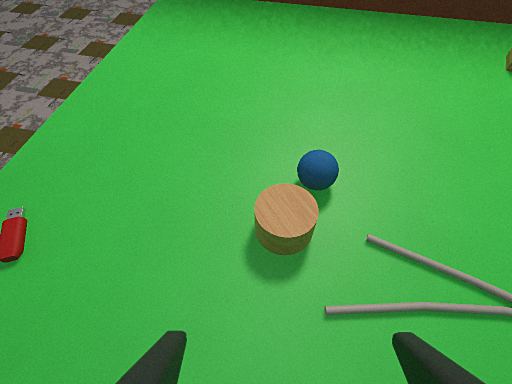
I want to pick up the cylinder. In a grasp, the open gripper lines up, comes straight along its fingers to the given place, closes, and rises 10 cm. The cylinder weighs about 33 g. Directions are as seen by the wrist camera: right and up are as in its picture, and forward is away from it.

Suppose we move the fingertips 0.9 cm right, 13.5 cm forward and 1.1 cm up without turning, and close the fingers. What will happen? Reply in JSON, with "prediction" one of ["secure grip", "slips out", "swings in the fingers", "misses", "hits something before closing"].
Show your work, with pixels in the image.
Open fingertips: (238, 241) and (327, 241)
Their height above the table: 1.1 cm
Way in: clear.
The fingers overlap it by 1.1 cm from their tips.
They meet a corner or a slope.
That's too steep for friction to hold.
Answer: {"prediction": "slips out"}

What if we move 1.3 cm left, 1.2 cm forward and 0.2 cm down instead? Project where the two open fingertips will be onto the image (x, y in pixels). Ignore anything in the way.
(159, 326) and (342, 327)

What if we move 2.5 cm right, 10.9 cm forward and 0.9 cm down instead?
(258, 276) and (358, 277)

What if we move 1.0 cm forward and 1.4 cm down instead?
(192, 361) and (380, 363)
